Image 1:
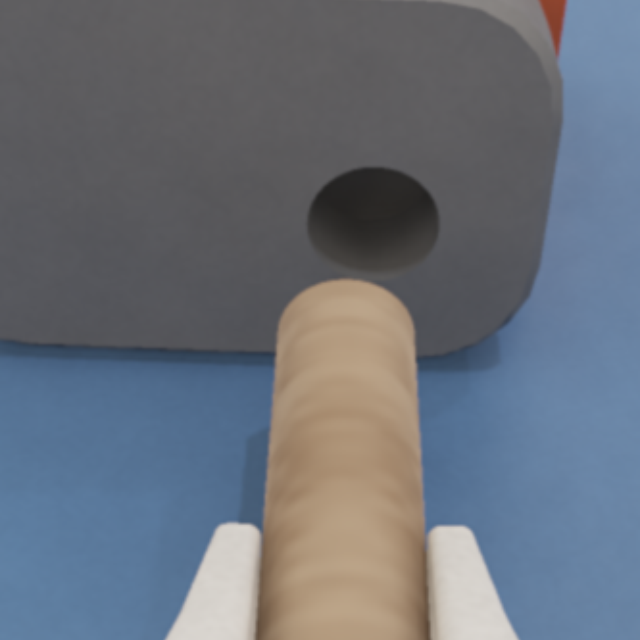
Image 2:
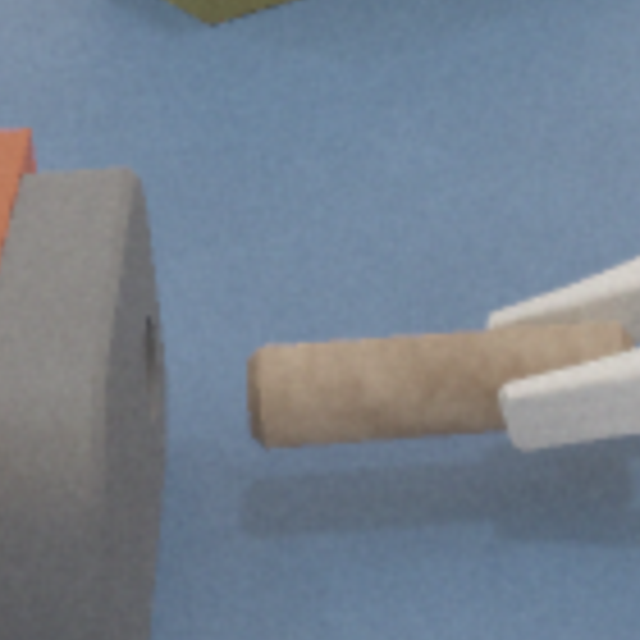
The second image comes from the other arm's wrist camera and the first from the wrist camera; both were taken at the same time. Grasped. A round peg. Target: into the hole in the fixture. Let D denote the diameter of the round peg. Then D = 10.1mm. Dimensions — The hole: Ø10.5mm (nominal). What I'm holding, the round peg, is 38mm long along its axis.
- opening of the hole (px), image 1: x=373, y=225
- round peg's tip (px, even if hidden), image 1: x=346, y=326
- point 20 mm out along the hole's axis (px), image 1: x=376, y=380
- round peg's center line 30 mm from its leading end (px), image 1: x=343, y=627
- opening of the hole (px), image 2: x=151, y=368
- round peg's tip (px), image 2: x=249, y=398
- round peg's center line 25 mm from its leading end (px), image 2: x=500, y=380
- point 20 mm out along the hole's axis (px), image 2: x=353, y=354
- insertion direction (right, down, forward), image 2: [-1.00, 0.07, -0.05]
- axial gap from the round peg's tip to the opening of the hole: 9.5 mm
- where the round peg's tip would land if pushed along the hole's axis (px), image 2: x=153, y=405
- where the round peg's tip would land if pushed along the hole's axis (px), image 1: x=346, y=257
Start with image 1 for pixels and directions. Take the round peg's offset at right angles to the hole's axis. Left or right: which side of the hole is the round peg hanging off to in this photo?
left
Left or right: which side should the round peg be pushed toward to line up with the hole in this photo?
right
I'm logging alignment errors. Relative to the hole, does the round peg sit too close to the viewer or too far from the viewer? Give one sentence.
It sits too far from the viewer.
